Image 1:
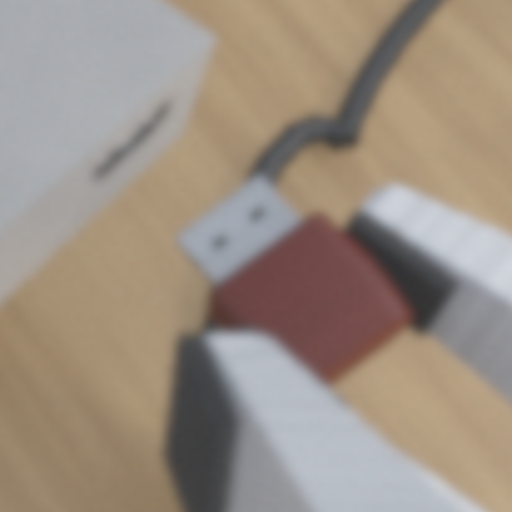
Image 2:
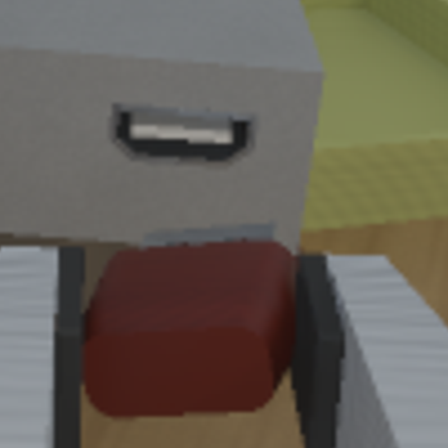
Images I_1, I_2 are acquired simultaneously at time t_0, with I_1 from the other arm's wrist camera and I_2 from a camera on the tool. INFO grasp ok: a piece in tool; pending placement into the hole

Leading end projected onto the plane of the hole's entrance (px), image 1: (140, 153)
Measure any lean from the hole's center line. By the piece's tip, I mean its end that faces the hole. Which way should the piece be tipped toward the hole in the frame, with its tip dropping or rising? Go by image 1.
dropping
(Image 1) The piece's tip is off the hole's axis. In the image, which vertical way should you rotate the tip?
Down
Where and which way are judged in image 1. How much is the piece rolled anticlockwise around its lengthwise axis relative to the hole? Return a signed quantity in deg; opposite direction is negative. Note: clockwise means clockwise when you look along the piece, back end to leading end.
15.7
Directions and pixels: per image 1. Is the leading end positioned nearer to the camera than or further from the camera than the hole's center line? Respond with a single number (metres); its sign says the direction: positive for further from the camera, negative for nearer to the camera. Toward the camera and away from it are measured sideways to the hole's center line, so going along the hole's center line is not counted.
0.0072
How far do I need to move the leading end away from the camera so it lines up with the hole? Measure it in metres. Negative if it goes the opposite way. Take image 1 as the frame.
-0.0072
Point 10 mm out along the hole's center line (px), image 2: (186, 176)
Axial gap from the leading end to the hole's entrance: 0.0131 m
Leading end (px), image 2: (214, 245)
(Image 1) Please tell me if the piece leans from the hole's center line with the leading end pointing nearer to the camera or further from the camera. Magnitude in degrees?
Further, 7.2°
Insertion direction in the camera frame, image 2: [0.01, -0.37, 0.93]
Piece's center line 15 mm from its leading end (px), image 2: (193, 313)
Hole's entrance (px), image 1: (131, 142)
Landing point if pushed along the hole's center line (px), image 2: (206, 189)
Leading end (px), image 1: (217, 211)
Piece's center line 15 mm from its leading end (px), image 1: (294, 294)
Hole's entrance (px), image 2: (182, 137)
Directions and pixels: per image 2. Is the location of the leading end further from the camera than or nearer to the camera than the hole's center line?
Further
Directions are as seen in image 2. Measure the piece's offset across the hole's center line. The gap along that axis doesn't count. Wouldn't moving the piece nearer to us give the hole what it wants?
Yes
